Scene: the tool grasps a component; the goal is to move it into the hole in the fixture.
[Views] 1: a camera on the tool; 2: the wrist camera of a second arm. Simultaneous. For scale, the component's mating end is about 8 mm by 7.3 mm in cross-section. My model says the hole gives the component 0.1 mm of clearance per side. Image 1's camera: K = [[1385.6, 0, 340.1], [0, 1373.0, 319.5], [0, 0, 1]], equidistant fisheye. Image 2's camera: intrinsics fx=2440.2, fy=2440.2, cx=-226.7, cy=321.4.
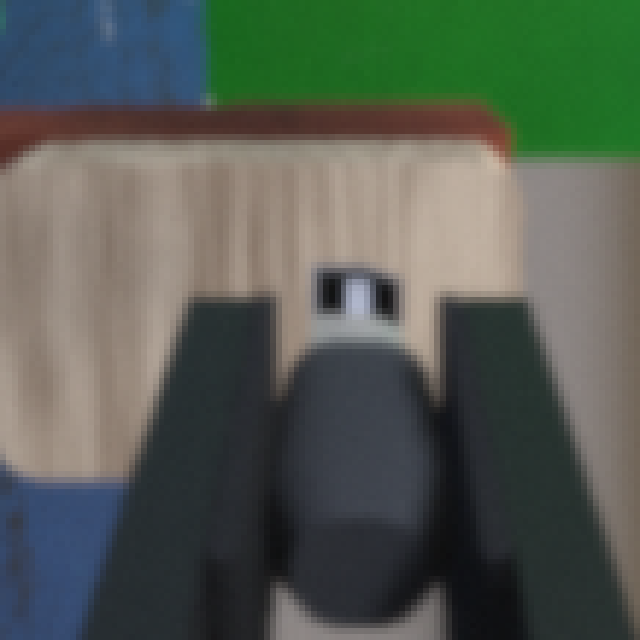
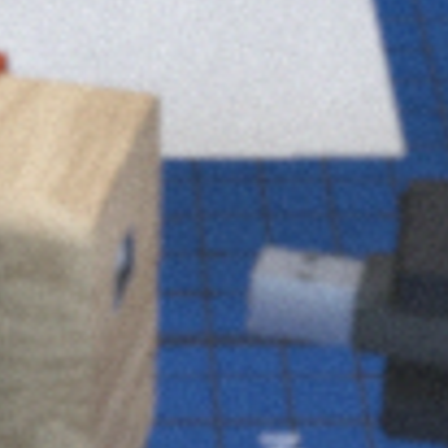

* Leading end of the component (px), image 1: (357, 358)
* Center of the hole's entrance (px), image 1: (357, 312)
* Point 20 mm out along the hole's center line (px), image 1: (357, 372)
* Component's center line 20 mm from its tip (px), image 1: (358, 437)
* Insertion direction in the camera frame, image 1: [0.01, -0.25, 0.97]
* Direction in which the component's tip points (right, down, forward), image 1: [0.01, -0.25, 0.97]
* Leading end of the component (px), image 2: (256, 286)
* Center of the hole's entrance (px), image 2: (123, 265)
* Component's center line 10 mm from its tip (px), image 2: (342, 299)
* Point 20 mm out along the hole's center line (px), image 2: (292, 291)
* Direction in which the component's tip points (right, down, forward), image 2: [-0.93, -0.16, 0.33]
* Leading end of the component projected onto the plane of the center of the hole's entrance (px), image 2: (123, 265)
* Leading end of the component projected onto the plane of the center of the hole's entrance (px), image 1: (357, 312)

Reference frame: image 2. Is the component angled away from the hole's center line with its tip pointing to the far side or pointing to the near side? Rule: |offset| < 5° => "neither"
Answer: neither

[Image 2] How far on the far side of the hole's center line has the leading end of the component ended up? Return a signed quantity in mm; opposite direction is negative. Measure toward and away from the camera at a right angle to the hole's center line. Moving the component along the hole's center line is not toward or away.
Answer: 0

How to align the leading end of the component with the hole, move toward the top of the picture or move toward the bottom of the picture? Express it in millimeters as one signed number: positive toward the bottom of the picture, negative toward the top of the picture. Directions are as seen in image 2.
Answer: 0

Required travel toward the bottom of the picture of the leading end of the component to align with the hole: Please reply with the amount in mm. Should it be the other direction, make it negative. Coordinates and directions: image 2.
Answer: 0
